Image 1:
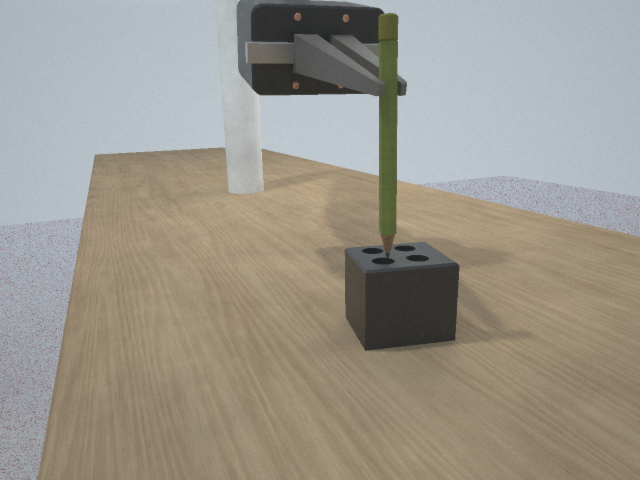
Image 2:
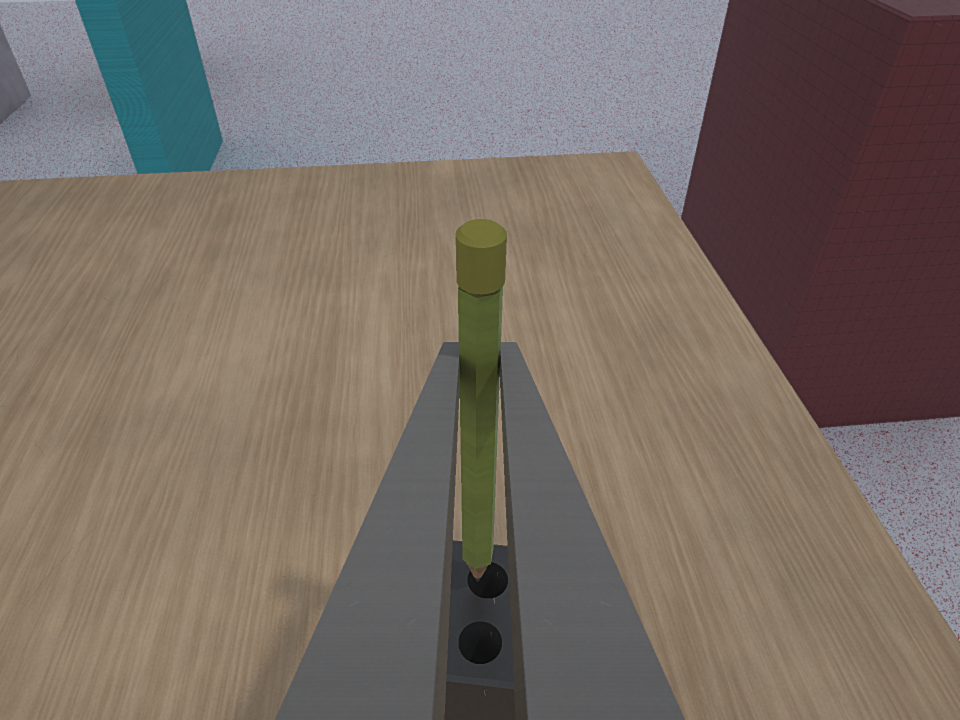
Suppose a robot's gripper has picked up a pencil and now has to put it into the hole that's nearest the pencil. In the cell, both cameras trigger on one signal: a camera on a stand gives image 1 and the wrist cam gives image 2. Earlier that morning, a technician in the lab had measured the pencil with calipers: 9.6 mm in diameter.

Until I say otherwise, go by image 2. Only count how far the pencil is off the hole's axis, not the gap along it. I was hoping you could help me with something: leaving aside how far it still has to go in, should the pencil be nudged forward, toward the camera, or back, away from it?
back
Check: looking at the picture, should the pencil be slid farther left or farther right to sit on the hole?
Farther right
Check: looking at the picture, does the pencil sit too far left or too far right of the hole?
Too far left
